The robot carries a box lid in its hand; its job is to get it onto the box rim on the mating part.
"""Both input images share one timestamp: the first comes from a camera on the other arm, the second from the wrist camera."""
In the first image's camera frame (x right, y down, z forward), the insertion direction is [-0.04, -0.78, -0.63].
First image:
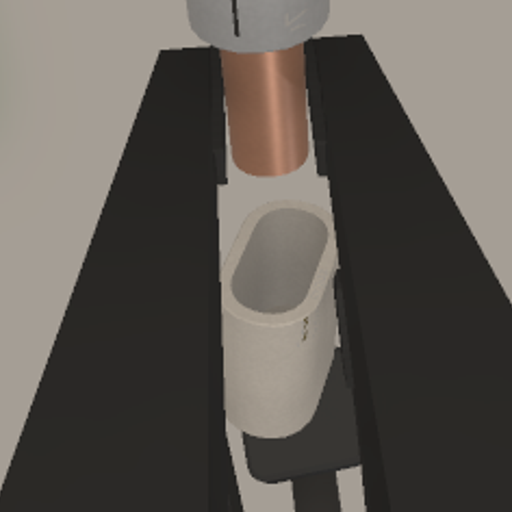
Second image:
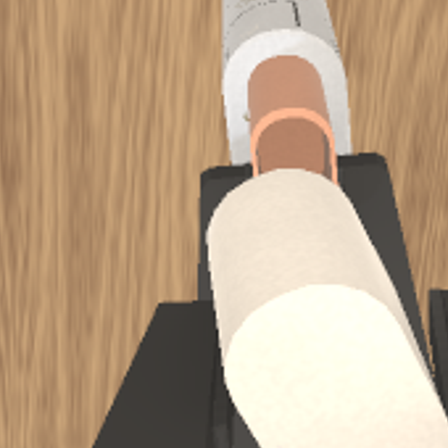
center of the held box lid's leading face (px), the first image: (280, 258)
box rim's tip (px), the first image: (268, 124)
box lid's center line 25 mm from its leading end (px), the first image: (279, 355)
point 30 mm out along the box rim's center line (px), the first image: (279, 263)
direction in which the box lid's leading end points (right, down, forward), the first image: [0.02, -0.78, -0.62]
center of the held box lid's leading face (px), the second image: (305, 279)
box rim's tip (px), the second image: (296, 186)
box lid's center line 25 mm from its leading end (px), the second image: (336, 387)
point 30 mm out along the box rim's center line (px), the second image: (309, 283)
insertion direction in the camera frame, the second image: [-0.12, -0.47, 0.87]
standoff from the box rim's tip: 29 mm
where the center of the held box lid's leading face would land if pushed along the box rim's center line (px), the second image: (294, 184)
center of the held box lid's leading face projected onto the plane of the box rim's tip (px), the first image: (270, 123)
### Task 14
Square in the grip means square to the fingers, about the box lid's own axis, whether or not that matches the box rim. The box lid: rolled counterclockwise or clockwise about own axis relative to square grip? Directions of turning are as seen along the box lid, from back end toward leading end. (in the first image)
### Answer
counterclockwise
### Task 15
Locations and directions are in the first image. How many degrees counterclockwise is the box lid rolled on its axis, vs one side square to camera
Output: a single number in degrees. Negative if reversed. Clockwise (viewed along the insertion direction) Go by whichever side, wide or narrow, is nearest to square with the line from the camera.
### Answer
17
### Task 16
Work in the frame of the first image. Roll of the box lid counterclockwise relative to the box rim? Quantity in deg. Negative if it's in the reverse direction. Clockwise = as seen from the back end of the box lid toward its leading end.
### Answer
21
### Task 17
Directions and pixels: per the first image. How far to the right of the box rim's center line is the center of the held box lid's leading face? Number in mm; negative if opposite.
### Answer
0
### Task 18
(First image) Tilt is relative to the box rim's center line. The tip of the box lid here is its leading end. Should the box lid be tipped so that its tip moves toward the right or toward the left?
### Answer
Its tip should move toward the left.
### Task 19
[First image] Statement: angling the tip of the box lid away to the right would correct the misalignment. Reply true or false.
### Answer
false
